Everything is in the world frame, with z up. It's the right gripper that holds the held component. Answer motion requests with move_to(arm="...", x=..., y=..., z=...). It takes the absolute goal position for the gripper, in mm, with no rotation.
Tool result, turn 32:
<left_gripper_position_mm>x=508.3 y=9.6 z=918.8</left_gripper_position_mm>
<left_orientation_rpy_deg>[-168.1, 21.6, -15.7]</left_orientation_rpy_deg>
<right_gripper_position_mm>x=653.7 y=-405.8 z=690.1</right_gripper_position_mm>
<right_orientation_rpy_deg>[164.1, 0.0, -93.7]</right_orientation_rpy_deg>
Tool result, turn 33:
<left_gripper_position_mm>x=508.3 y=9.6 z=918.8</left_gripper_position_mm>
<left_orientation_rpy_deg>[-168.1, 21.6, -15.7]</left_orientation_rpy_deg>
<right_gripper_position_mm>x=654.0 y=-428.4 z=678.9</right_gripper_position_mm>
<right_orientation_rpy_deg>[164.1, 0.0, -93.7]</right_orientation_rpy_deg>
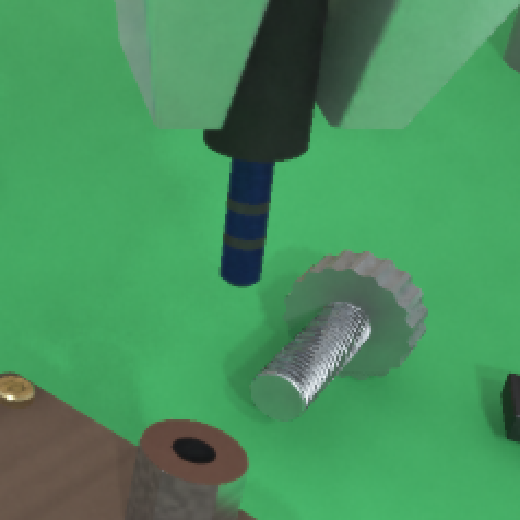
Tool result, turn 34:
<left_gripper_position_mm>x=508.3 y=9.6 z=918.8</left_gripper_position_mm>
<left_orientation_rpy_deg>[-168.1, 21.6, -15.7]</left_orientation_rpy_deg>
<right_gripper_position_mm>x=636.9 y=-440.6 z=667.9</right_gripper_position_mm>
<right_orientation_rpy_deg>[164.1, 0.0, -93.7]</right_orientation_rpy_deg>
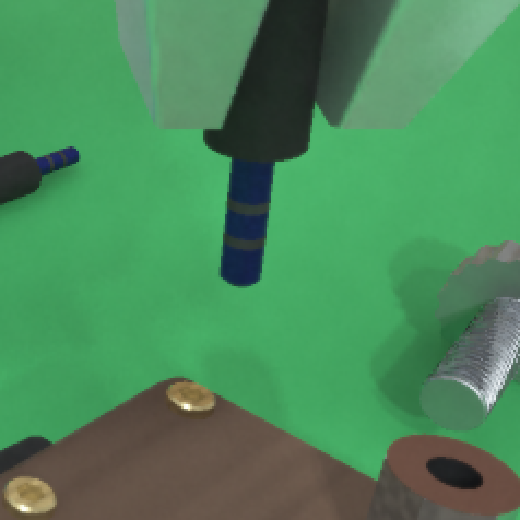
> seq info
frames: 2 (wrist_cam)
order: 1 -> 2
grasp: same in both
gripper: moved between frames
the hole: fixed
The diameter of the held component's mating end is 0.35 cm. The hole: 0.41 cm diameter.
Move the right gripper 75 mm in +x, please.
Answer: move_to(arm="right", x=711.9, y=-440.6, z=667.9)
